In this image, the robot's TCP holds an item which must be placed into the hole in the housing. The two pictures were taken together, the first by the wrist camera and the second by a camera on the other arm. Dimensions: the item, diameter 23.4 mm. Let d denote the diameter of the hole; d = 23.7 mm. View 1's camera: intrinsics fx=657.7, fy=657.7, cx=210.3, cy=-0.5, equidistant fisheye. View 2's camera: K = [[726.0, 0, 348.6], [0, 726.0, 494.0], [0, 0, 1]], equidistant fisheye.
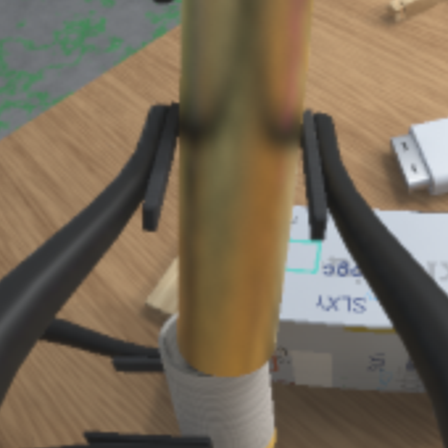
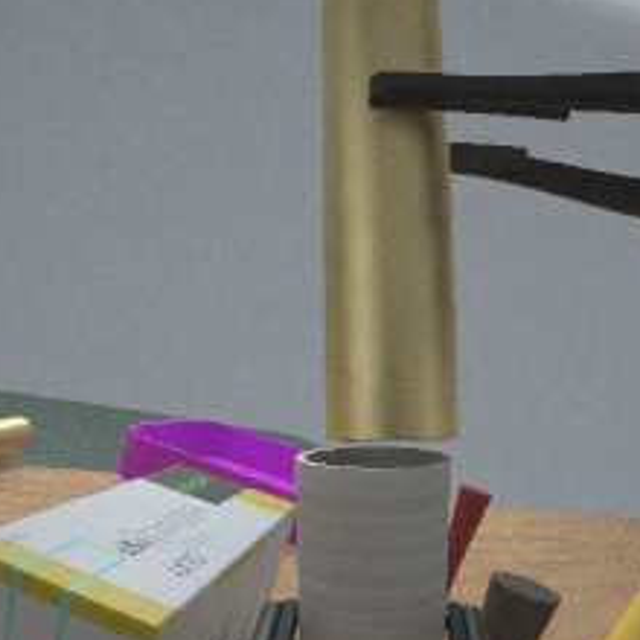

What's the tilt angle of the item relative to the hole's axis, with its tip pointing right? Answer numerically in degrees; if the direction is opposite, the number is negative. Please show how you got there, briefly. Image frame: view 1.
Tip at (226, 340)
50 mm back along its center line: (237, 168)
If it were straight, that would be at (200, 169)
The difference has a component of 36.6 px right
At about 5.07 px/mm, that's 36.6 / 5.07 = 7.2 mm
Its rear end leans asin(7.2 / 50) = 8° that way, so its tip points left
Final answer: -8
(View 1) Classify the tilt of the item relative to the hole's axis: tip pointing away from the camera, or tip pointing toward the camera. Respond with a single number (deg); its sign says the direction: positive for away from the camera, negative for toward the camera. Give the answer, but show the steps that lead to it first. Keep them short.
If it were straight, the item would be seen about 43° from end-on
It's seen about 43° from end-on
Its rear end leans 43 - 43 = 0°
Final answer: 0
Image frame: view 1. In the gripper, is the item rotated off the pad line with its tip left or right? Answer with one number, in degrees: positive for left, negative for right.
0
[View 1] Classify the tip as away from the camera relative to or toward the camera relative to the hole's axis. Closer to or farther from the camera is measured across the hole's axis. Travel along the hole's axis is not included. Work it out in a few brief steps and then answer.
View 1: tip at (226, 340), hole at (211, 336)
View 2: tip at (392, 439), hole at (373, 456)
Let g be the gap along the axis, d the offset away from view 1's camera, and s the offset to the right in view 1
s ≈ 3.4 mm
In view 1 it looks -1.6 mm out along the axis: 0.69 g + 0.72 d - 0.01 s = -1.6
In view 2 it looks 2.9 mm out along the axis: 0.99 g - 0.04 d + 0.14 s = 2.9
Solving: g = 2.3 mm, d = -4.4 mm
Final answer: toward
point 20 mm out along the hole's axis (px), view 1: (201, 278)
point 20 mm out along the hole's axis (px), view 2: (374, 338)
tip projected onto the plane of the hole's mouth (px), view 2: (392, 453)
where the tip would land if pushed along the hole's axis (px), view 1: (227, 347)
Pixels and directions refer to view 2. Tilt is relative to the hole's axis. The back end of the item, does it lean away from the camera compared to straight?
Yes
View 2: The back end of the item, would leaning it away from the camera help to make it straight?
No
